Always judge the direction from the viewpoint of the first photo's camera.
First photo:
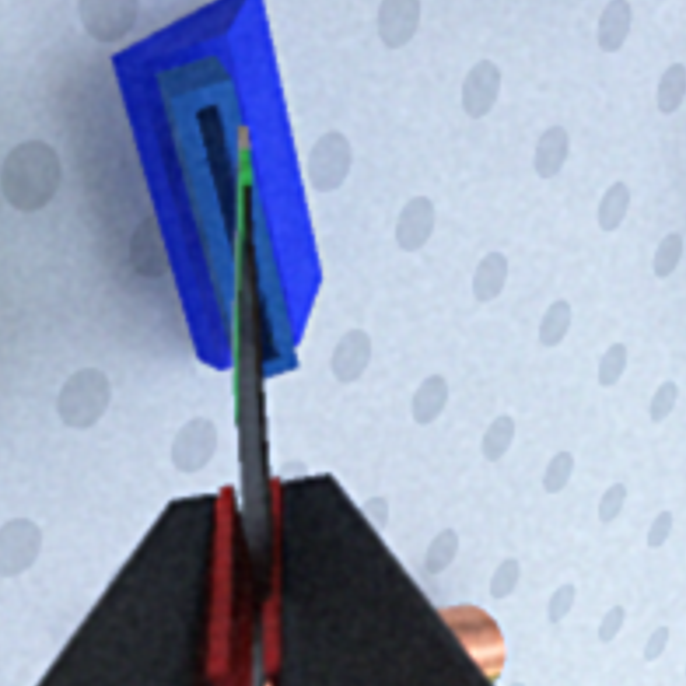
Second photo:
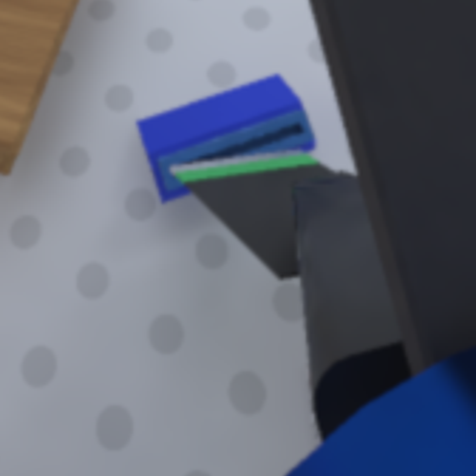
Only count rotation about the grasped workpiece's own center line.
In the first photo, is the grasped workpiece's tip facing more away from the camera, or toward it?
Away
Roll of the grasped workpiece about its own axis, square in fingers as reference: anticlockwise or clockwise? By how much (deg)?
13° clockwise
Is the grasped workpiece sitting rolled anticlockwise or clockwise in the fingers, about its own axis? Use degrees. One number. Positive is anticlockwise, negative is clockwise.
-13
